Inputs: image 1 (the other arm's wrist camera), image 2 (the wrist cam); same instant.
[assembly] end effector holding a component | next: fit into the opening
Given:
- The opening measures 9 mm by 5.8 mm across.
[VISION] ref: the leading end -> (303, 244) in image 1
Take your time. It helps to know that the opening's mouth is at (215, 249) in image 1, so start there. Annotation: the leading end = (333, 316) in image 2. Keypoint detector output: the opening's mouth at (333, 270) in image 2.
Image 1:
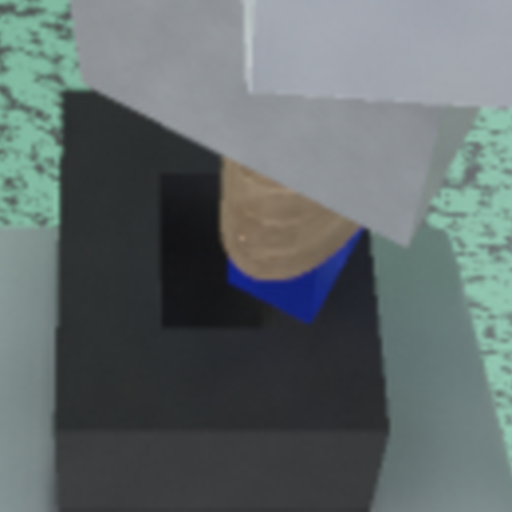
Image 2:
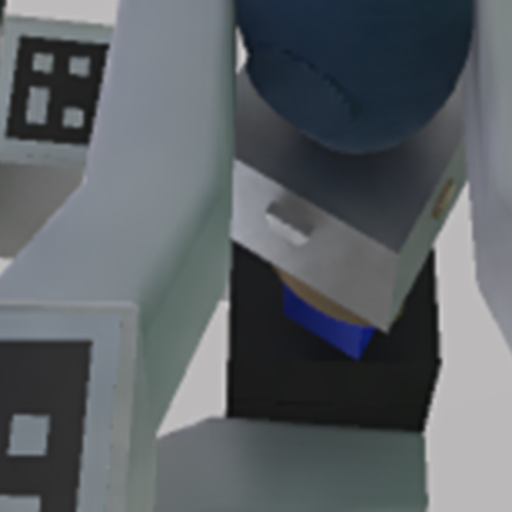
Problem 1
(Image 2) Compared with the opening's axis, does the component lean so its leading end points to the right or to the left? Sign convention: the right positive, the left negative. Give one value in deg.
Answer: 2

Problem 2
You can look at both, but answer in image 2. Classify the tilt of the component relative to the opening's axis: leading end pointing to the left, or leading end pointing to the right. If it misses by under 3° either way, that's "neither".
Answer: neither

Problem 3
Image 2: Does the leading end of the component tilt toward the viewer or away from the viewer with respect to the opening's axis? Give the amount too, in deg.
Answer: 1° toward

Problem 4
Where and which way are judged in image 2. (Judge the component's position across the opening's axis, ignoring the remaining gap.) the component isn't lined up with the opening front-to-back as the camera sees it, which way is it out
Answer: forward, toward the camera

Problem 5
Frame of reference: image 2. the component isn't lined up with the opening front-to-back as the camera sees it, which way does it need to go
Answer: back, away from the camera

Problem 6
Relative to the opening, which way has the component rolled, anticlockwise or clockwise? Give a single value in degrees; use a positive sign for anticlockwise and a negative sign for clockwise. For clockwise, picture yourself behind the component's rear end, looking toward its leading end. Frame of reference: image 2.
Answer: -30
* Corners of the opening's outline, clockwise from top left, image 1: (158, 173), (266, 173), (275, 329), (161, 329)
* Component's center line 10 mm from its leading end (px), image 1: (314, 149)
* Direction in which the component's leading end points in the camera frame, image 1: [0.02, 0.65, 0.76]
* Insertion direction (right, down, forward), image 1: [0.00, 0.67, 0.74]
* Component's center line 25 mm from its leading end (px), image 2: (341, 183)
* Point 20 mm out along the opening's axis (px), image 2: (347, 169)
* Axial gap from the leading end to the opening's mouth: 0.08 cm
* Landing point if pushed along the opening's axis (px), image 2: (332, 319)
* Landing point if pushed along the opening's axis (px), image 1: (302, 251)
